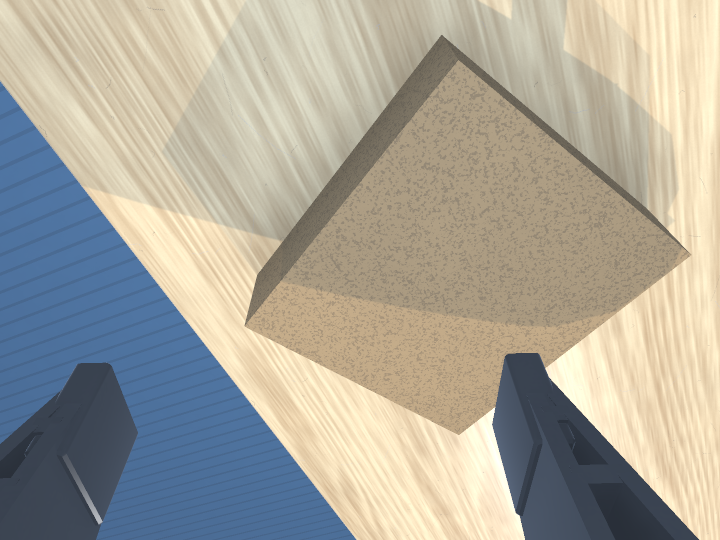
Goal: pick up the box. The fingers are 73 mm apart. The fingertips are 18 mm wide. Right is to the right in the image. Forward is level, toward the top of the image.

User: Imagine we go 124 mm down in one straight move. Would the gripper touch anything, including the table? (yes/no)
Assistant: no
